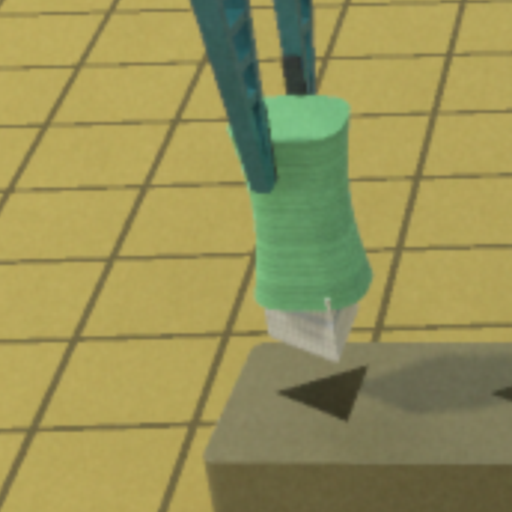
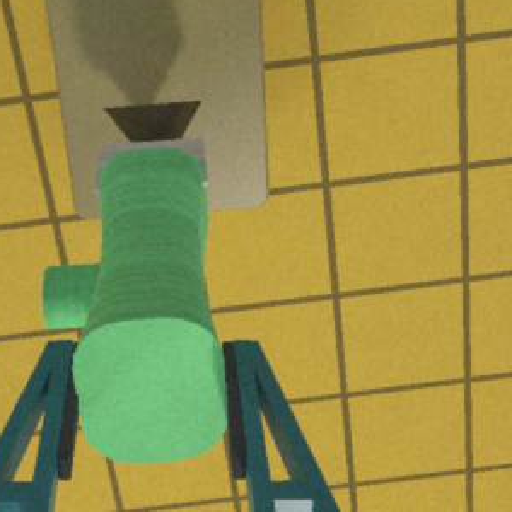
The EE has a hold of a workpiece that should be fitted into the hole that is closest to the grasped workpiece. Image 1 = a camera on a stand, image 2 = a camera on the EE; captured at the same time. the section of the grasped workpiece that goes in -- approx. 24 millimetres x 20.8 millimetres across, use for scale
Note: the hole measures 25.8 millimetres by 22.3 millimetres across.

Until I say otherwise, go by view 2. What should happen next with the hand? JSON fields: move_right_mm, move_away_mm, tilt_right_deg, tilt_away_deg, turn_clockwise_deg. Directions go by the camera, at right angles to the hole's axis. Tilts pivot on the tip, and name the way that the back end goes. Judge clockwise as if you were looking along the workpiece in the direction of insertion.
{"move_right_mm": 0.0, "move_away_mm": 0.0, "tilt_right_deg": 0, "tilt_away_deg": 0, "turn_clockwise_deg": 0}

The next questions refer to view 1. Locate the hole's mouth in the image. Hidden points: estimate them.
[330, 392]

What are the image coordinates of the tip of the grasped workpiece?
[322, 337]

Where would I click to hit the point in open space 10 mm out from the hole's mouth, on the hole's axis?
[325, 361]

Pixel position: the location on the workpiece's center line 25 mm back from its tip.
[310, 255]

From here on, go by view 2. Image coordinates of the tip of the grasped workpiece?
[154, 165]

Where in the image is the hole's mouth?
[155, 129]

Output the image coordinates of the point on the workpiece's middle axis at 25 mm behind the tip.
[153, 231]

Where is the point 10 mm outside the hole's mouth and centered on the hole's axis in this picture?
[154, 149]

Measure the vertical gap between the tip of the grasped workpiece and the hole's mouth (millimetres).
17.3

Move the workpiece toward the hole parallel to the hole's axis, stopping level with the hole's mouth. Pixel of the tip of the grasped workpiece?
[155, 129]

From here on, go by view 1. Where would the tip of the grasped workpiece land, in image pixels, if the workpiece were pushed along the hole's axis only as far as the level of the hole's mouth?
[330, 392]
